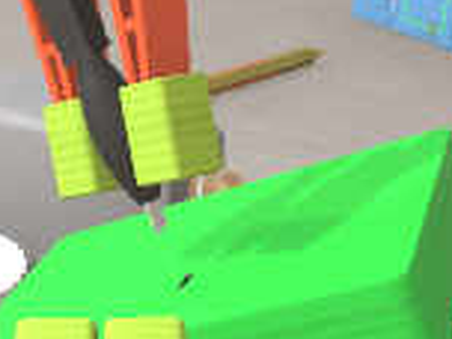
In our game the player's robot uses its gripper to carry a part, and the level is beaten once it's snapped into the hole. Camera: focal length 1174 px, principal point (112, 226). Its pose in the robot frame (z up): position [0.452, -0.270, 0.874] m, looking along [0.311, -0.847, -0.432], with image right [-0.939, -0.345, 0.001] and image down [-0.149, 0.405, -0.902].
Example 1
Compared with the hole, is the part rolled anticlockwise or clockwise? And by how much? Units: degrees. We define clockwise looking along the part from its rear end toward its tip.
Hard to tell from this view: probably between 25.0 deg clockwise and 24.0 deg anticlockwise. A closer look or another angle would help.
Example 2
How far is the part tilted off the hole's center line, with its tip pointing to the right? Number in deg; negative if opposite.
-0.1
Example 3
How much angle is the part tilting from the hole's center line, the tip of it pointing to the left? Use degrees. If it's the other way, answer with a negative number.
0.1
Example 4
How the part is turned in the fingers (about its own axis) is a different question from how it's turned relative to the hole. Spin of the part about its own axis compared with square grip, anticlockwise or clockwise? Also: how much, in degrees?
Hard to tell from this view: somewhere between 12.0 deg clockwise and 36.0 deg anticlockwise. A closer look or another angle would help.
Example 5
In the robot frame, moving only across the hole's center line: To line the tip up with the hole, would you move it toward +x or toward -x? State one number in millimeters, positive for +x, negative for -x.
-0.1
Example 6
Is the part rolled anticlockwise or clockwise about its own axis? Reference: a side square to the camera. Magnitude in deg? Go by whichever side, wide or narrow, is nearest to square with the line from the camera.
Hard to tell from this view: somewhere between 38.0 deg clockwise and 11.0 deg anticlockwise. I'd look again from closer, or from another side.
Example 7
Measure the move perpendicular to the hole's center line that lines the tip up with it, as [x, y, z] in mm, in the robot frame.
[-0.1, -0.2, 0.0]
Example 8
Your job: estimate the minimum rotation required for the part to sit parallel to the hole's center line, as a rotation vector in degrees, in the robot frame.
[0, 0, 0]
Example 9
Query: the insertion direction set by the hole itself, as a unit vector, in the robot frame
[-0.42, 0.00, -0.91]
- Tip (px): (162, 228)
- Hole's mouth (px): (185, 280)
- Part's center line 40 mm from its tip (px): (72, 19)
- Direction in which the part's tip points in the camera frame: [0.39, 0.88, 0.26]
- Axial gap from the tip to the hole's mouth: 10.8 mm
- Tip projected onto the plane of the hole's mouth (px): (185, 281)
